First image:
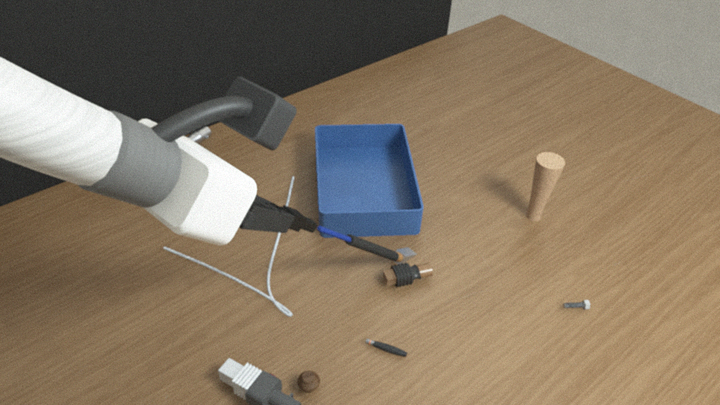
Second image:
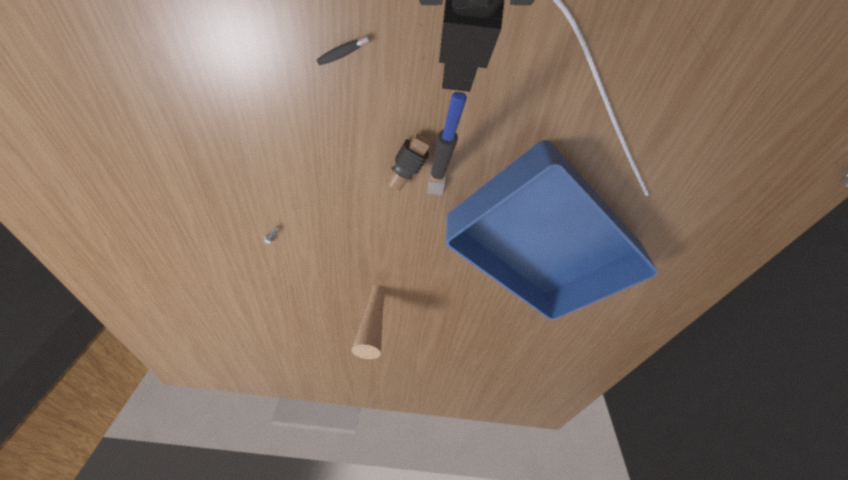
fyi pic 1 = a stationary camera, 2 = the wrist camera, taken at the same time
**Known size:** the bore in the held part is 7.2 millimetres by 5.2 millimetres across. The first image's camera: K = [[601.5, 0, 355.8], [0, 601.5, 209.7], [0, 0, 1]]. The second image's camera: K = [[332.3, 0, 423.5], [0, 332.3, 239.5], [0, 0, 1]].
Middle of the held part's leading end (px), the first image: [311, 225]
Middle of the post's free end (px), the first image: [319, 228]
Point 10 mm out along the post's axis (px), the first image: [313, 226]
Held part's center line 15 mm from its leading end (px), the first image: [302, 222]
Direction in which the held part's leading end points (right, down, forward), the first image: [0.50, 0.22, 0.83]
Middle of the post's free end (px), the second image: [459, 96]
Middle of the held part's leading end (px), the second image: [457, 79]
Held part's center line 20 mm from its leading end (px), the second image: [464, 47]
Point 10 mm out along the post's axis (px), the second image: [462, 85]
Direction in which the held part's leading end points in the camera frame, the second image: [-0.01, 0.02, 1.00]
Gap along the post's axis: 15.7 mm
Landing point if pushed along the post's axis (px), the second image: [452, 97]
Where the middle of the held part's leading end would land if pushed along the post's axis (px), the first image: [321, 229]
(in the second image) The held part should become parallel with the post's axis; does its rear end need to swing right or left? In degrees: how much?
0°
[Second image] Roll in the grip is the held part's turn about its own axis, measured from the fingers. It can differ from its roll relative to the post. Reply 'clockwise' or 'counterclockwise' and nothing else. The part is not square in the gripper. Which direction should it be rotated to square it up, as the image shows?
counterclockwise
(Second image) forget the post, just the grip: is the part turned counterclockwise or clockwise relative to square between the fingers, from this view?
clockwise
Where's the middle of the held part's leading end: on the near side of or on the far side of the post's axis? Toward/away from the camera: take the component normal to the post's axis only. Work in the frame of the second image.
Near side
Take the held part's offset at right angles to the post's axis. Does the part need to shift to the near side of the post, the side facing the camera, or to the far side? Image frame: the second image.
far
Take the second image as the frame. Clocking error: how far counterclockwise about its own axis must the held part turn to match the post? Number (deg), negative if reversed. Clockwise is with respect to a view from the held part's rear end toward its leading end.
0
